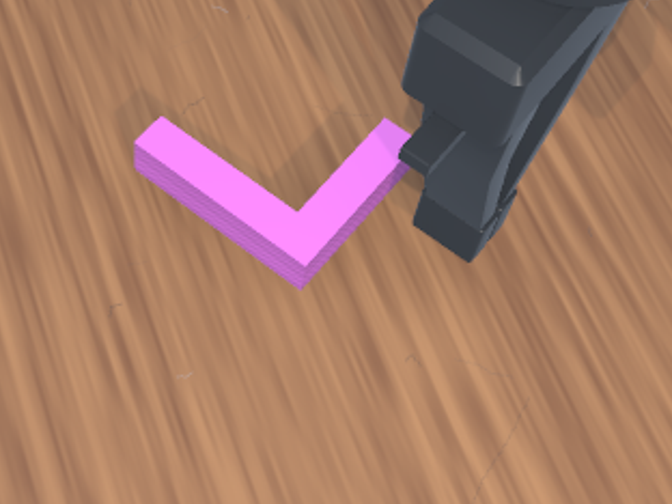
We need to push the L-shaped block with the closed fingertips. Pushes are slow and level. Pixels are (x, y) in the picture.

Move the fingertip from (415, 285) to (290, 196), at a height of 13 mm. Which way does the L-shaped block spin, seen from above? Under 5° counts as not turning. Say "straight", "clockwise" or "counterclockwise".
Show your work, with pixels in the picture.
In the picture, it goes mostly left.
The center of mass is at (280, 196). Projected to the push's height, it's at (281, 191).
The push's line passes through the center of mass.
Pushing left, through the center of mass, slides it with almost no turn.
Answer: straight
